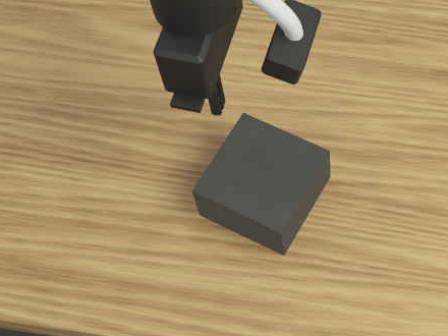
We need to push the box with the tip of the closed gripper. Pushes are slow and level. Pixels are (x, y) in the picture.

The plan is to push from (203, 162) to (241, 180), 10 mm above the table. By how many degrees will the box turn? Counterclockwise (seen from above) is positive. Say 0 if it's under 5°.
0
